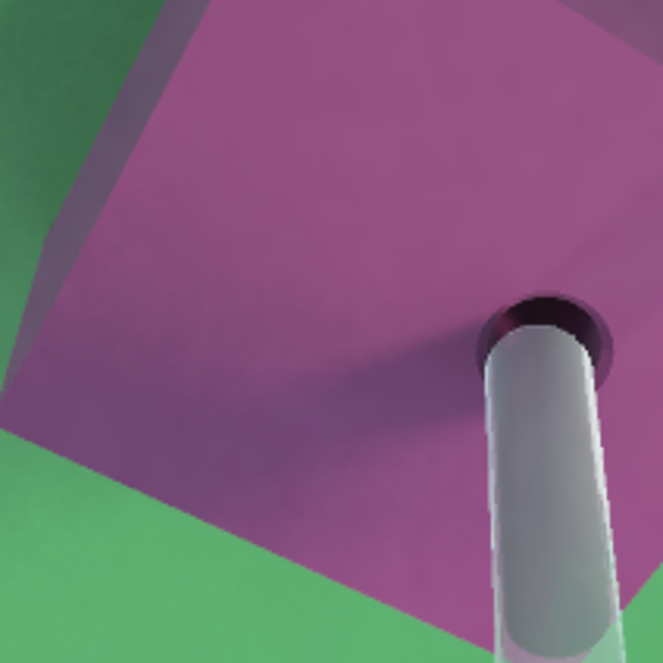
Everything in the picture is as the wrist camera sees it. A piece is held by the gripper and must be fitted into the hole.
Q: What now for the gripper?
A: Shift the piece 0.6 mm right. Then slide it straight in.
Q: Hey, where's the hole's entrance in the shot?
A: (545,353)
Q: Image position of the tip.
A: (538,367)
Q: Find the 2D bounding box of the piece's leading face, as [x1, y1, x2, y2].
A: [490, 324, 586, 408]
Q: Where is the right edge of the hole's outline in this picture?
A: (602,349)
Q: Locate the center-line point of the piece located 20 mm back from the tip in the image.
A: (550,521)
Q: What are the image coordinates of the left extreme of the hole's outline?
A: (487,358)
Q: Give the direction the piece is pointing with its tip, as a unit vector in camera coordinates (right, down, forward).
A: [-0.05, -0.68, 0.73]
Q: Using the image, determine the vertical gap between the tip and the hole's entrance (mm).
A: 2.1
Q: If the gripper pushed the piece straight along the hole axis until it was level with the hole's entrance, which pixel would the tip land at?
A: (536,352)
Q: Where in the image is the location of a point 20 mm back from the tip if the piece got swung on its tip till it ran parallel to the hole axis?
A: (550,521)
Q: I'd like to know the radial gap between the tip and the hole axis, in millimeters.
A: 0.6
